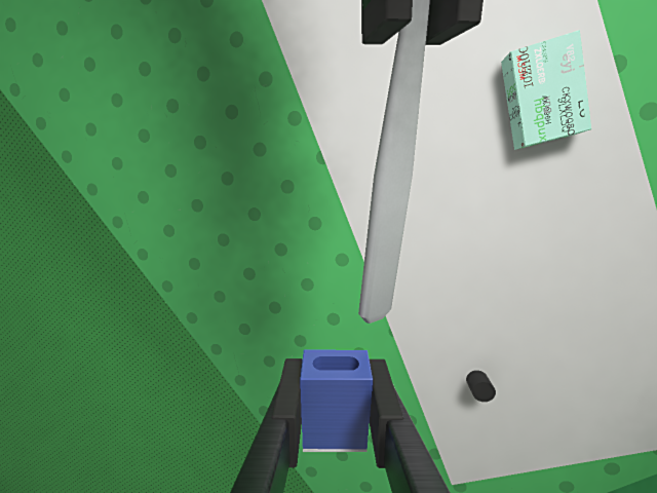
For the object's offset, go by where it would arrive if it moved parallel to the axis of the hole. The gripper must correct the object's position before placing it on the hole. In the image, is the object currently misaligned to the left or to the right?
To the right

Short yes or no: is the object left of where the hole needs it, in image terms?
No

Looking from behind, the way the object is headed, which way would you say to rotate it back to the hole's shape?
Clockwise.

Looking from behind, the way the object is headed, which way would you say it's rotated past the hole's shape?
Counterclockwise.

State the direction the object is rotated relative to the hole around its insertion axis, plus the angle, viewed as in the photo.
counterclockwise, 32°

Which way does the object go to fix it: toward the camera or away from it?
Toward the camera, 17.0 mm.

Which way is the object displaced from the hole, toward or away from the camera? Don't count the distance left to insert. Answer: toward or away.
away

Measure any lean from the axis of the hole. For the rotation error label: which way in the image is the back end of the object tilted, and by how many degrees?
Right, 3°

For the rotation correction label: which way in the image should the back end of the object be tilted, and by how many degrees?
Left, 3°

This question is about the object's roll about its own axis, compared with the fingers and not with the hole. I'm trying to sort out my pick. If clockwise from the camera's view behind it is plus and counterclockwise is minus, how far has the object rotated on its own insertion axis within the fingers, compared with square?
-20°
